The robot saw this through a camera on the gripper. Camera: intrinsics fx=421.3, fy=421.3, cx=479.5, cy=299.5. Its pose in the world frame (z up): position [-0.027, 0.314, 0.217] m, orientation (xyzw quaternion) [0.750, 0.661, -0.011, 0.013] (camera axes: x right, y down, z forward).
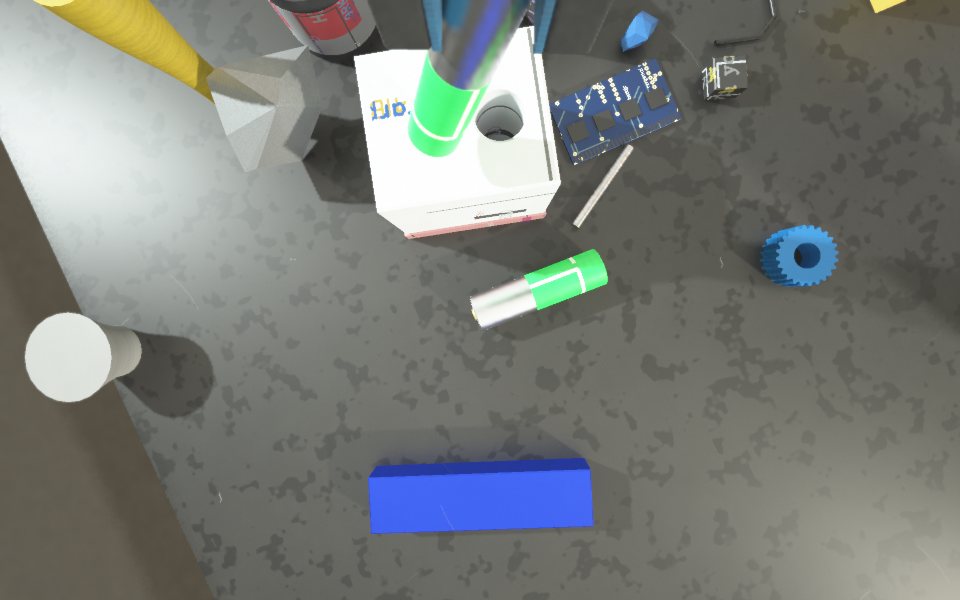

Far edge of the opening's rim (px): (496, 88)
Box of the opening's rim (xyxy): [474, 87, 526, 139]
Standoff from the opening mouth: 11.8 mm
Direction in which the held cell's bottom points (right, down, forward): [-0.30, 0.16, 0.94]
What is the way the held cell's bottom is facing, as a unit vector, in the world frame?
[0.12, -0.35, -0.93]
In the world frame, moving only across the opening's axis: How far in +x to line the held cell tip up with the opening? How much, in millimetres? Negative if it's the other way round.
-8.3
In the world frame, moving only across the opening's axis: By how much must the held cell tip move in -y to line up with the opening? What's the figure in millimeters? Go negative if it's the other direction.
-23.8
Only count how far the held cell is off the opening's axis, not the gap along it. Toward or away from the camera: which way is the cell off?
Toward the camera
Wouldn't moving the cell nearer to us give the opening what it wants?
No
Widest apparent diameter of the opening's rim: 53 px
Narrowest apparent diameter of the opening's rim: 51 px
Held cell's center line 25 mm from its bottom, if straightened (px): (421, 97)
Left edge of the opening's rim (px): (474, 118)
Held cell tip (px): (434, 132)
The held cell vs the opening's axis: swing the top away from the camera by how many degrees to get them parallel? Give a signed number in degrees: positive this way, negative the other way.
-6.9
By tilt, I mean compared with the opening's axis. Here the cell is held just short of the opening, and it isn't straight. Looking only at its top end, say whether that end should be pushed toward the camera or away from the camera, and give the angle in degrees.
Toward the camera, 6.9°
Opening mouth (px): (500, 113)
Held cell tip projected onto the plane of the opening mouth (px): (438, 145)
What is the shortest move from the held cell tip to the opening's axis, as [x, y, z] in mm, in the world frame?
[-8.3, 23.8, 0.0]
